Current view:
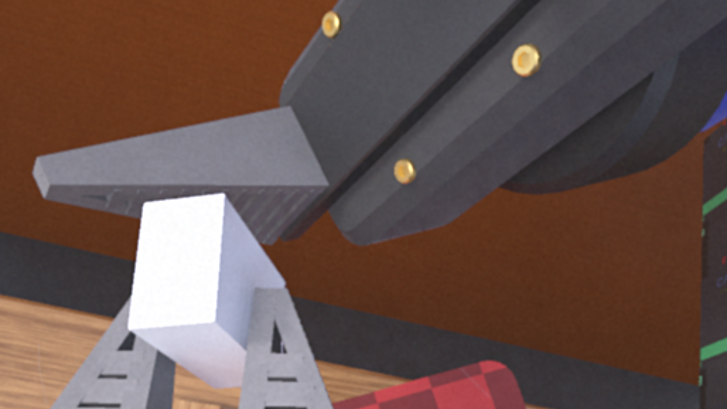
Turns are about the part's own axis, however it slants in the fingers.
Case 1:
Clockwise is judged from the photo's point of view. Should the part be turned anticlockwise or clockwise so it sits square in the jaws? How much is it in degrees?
8° clockwise

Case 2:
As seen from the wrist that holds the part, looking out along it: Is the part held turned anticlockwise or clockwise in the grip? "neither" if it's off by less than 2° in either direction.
Anticlockwise

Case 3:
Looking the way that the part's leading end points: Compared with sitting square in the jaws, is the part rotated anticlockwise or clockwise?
Anticlockwise
